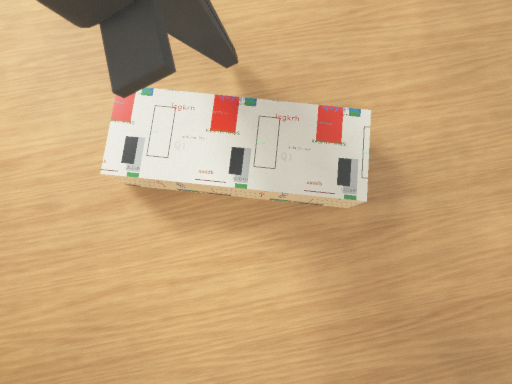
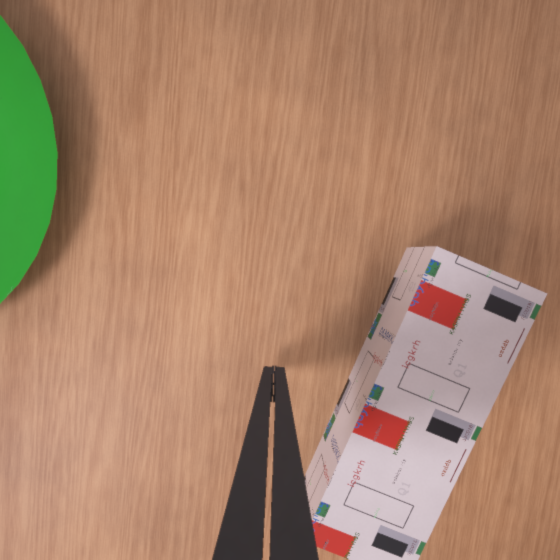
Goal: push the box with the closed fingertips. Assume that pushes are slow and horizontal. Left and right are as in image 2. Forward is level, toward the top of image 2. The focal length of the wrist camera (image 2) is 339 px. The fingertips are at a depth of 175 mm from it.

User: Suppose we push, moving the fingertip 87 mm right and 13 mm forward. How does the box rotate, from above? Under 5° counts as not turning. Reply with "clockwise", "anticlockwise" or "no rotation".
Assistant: clockwise
